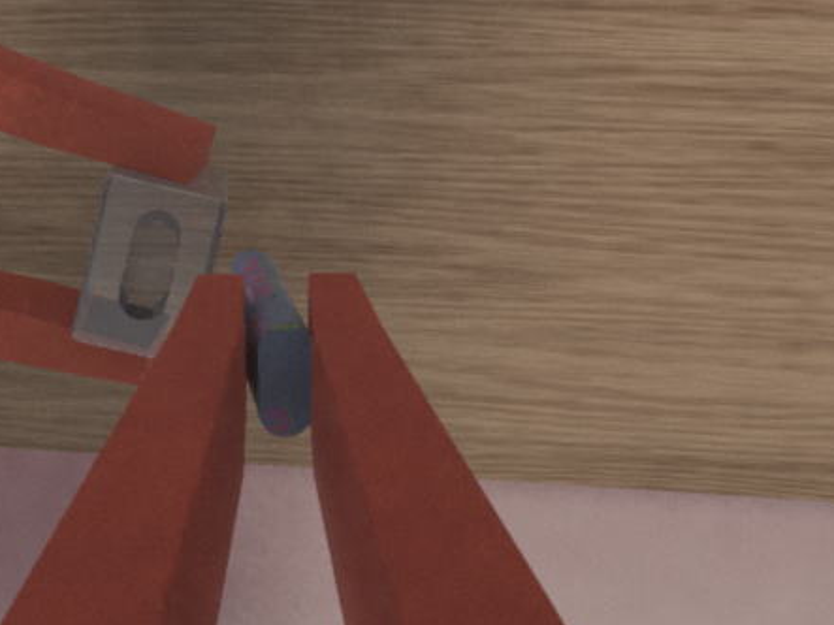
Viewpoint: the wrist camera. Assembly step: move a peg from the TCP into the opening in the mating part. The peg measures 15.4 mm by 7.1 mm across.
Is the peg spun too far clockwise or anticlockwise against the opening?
anticlockwise

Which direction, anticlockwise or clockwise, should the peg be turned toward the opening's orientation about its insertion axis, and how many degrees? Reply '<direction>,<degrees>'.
clockwise,15

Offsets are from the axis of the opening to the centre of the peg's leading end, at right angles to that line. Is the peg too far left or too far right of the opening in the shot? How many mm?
Right, 16 mm

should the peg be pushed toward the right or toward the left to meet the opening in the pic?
toward the left

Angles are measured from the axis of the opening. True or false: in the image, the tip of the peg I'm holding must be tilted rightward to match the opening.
True

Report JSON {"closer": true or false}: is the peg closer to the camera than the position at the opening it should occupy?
{"closer": false}

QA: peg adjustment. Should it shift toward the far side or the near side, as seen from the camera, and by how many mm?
Near side, 3 mm
